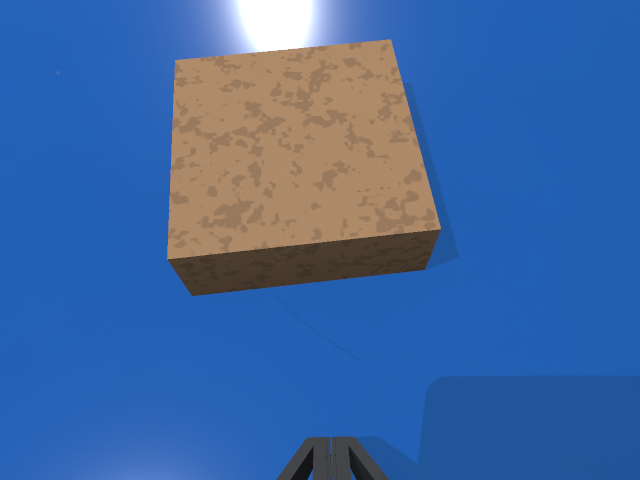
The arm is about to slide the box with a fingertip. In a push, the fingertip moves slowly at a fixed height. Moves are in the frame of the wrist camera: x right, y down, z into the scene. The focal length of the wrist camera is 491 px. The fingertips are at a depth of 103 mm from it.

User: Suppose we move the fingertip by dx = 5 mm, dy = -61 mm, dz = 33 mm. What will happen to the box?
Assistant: It slides, and turns counterclockwise by about 15° (seen from above).

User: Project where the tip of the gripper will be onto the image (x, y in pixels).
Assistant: (345, 177)

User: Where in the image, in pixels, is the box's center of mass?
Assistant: (296, 161)
